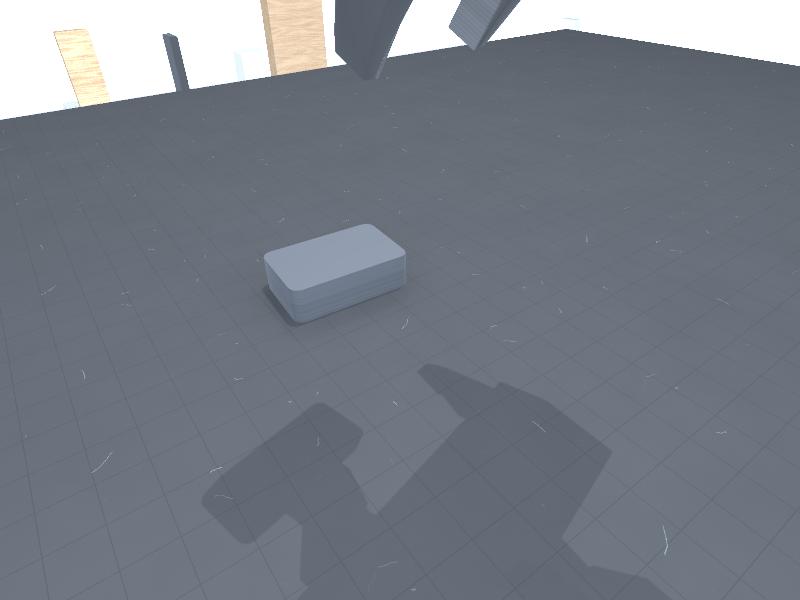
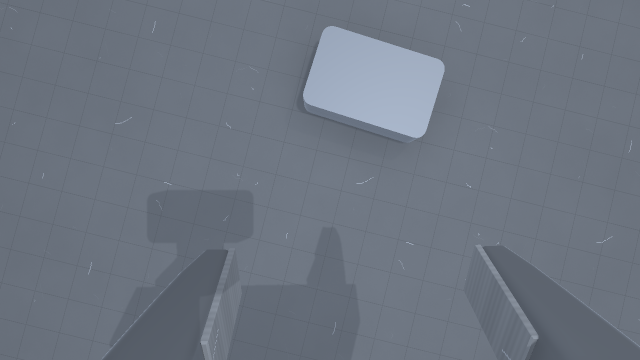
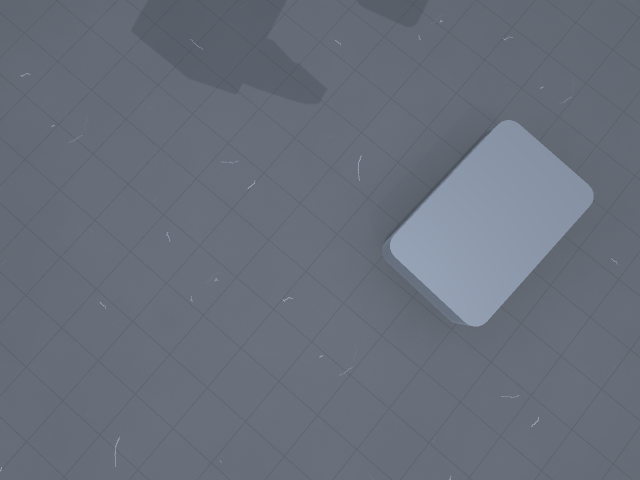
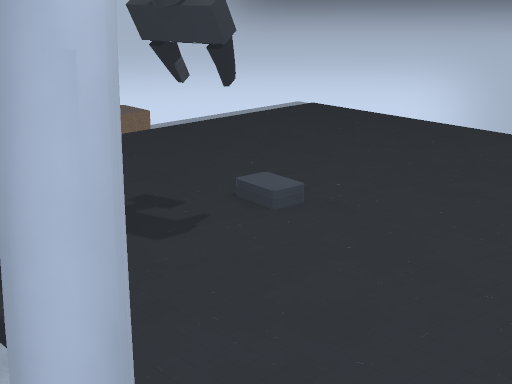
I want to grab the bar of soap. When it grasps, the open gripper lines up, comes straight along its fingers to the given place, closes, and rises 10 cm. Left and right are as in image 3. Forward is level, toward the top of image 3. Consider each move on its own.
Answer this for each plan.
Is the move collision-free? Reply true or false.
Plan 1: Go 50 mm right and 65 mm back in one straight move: true
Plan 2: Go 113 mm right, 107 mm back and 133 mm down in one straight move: true
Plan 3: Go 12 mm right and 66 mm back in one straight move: true
